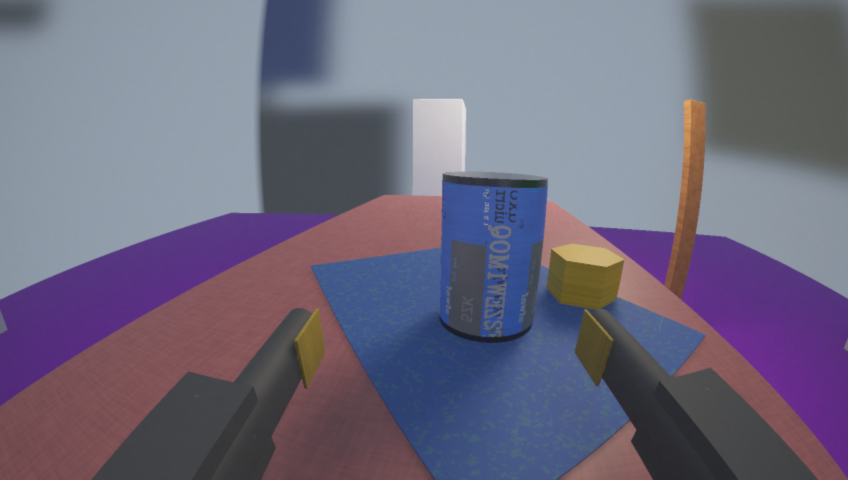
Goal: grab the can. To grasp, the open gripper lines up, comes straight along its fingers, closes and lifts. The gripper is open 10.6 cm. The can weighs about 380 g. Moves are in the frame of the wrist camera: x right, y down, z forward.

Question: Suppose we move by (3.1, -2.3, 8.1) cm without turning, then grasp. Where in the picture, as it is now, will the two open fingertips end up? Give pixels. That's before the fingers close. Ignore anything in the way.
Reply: (408, 262) and (568, 263)

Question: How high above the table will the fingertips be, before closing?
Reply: 5.6 cm

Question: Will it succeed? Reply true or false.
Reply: false

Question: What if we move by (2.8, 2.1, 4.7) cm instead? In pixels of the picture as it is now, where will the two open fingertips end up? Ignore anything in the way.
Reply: (399, 345) and (582, 341)

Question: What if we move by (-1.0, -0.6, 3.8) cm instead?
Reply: (325, 299) and (530, 302)
